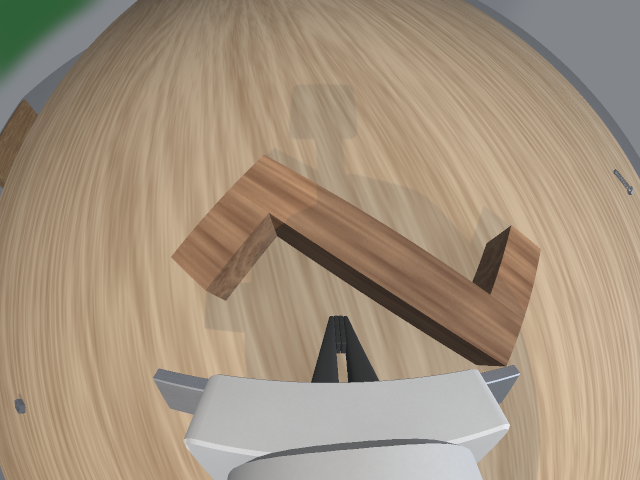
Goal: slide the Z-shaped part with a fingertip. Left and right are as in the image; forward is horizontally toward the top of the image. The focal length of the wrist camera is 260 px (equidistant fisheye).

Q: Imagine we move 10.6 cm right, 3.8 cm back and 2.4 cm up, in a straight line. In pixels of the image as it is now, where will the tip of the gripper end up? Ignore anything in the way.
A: (541, 367)

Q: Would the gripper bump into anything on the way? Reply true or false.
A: true
